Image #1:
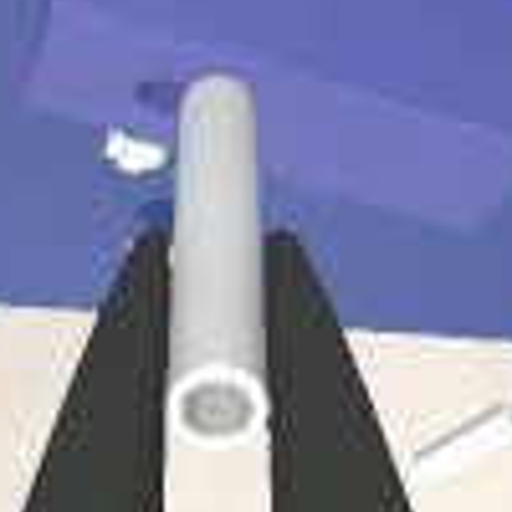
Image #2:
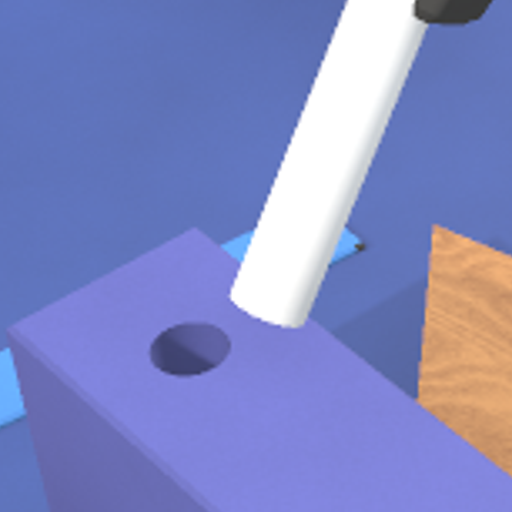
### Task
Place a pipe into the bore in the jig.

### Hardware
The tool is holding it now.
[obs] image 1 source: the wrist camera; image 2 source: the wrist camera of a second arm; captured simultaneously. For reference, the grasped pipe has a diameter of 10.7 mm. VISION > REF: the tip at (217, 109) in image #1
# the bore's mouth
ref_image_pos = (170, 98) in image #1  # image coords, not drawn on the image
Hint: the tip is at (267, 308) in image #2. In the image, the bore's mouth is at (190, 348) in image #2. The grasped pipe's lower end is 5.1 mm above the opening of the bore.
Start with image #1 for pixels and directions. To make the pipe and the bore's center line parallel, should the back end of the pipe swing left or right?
Left
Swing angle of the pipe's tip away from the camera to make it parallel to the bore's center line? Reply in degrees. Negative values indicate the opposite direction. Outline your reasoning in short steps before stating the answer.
If it were straight, the pipe would be seen about 61° from end-on
It's seen about 27° from end-on
Its back end leans 61 - 27 = 34° toward the camera, so its tip points away from the camera
Answer: -34
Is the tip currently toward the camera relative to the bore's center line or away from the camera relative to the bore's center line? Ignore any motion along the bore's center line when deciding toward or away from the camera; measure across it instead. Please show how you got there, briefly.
Image #1: tip at (217, 109), bore at (170, 98)
Image #2: tip at (267, 308), bore at (190, 348)
Let g be the gap along the axis, d the offset away from image #1's camera, and s the offset to the right in image #1
s ≈ 7.1 mm
In image #1 it looks 0.2 mm out along the axis: 0.87 g + 0.49 d - 0.01 s = 0.2
In image #2 it looks 3.6 mm out along the axis: 0.76 g - 0.4 d - 0.52 s = 3.6
Solving: g = 5.1 mm, d = -8.5 mm
Answer: Toward
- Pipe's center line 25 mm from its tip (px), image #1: (217, 195)
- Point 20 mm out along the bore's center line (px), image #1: (145, 214)
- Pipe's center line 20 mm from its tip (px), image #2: (321, 174)
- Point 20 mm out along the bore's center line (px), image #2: (169, 234)
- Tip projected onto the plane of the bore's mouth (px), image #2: (271, 337)
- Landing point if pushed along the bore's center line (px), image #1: (223, 80)
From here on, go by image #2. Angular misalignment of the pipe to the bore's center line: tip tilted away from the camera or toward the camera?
Toward
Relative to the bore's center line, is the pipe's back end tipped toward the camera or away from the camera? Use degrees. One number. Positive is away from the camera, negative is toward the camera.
20
